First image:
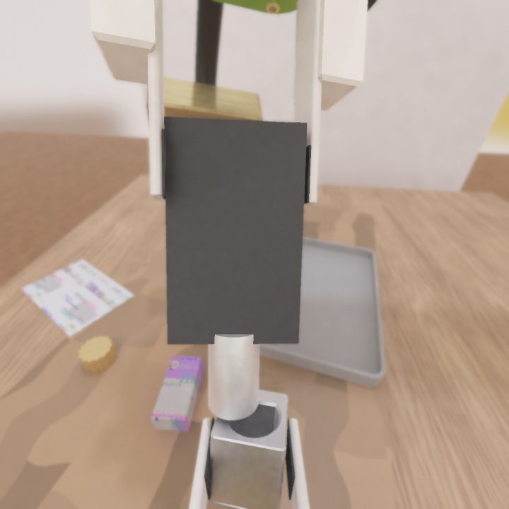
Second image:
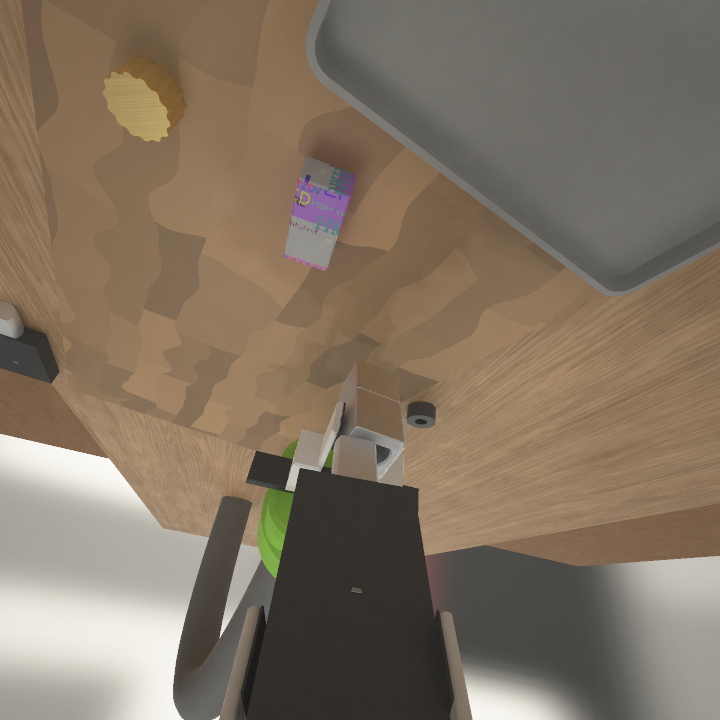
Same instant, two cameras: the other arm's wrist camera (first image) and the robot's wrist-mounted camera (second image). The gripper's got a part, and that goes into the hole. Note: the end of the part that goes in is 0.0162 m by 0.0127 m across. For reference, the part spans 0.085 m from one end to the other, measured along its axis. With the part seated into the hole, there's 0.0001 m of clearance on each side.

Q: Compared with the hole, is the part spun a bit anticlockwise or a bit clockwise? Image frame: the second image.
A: anticlockwise
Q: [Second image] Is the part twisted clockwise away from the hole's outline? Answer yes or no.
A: No
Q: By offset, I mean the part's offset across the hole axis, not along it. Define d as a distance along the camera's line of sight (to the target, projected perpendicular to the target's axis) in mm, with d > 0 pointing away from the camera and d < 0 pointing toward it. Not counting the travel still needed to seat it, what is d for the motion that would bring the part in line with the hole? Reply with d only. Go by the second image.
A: 4
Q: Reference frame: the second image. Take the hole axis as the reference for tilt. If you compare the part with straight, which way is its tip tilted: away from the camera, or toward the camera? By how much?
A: Away from the camera, 8 degrees
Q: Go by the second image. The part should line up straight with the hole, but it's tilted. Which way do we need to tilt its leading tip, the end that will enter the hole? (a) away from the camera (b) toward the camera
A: b
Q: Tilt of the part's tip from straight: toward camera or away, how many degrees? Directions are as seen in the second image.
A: Away, 8°
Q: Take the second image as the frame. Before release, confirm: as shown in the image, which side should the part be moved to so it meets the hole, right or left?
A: Right
